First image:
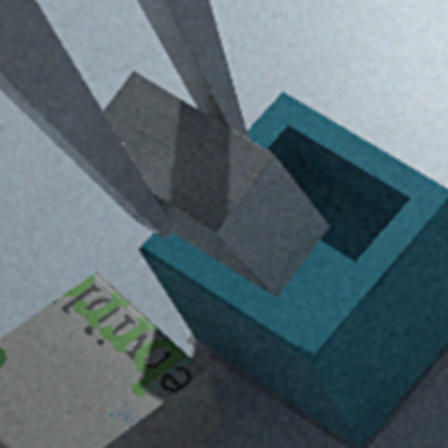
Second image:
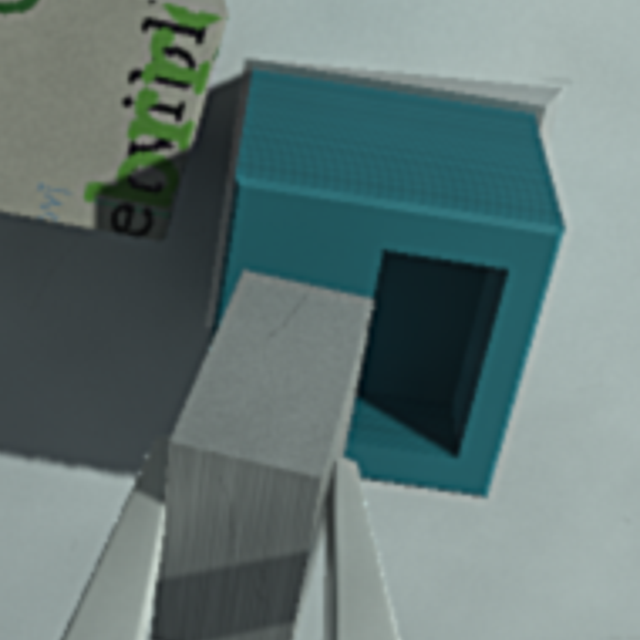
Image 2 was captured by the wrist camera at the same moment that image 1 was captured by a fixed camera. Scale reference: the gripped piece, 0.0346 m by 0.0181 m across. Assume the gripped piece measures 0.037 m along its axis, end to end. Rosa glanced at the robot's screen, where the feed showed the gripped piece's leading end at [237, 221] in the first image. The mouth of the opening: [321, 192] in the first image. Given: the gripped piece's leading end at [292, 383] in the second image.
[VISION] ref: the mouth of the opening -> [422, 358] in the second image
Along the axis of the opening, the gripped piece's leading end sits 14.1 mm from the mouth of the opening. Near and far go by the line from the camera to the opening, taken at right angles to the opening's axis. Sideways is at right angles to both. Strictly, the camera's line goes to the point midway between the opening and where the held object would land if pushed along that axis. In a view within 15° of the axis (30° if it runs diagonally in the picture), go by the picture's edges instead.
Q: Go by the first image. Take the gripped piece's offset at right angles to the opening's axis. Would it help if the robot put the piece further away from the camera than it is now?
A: Yes

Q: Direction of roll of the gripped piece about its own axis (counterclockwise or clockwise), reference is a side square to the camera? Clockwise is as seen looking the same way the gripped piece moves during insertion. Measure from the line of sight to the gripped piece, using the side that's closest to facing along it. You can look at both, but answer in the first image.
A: Counterclockwise

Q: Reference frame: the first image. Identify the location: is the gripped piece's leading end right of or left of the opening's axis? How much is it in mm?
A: Left, 18.2 mm

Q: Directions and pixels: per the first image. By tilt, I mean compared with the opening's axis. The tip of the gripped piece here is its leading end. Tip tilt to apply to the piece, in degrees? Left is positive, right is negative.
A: +5.9°

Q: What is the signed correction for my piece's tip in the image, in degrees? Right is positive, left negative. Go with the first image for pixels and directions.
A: -5.9°

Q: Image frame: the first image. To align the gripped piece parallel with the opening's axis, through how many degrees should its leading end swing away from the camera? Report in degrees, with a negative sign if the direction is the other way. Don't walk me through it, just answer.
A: -8.1

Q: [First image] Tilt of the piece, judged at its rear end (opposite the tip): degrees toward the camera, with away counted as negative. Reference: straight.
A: 8.1°

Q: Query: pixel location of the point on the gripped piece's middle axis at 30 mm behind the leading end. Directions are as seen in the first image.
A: [187, 165]

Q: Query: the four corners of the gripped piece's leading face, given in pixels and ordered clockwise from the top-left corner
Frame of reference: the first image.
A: [199, 147], [329, 226], [277, 298], [147, 216]

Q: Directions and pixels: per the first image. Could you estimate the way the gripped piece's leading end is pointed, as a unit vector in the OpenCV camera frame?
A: [0.13, 0.31, 0.94]

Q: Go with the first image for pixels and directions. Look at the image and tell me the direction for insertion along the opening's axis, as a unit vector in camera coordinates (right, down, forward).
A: [0.10, 0.47, 0.88]

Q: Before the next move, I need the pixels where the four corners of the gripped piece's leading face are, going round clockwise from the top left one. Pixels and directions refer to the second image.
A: [243, 270], [373, 299], [337, 486], [220, 459]

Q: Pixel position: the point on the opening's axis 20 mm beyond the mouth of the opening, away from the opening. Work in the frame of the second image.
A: [427, 436]

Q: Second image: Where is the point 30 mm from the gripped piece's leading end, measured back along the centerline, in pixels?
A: [244, 524]

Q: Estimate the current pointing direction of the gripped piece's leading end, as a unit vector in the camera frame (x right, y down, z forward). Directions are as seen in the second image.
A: [0.22, -0.55, 0.81]

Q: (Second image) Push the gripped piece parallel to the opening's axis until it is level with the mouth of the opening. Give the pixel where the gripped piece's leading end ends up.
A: [296, 331]

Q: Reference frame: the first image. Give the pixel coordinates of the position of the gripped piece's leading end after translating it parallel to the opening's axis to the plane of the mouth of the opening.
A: [256, 255]

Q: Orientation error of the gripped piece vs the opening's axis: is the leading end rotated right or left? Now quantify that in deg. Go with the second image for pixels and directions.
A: Right, 9.6°

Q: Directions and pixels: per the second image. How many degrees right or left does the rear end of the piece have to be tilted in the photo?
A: 9.6° right.

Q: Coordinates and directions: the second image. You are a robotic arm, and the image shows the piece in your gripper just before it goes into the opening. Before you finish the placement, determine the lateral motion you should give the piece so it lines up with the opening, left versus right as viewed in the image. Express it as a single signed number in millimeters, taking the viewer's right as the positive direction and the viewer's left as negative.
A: +19.1 mm

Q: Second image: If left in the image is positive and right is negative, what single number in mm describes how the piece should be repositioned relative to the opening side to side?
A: -19.1 mm
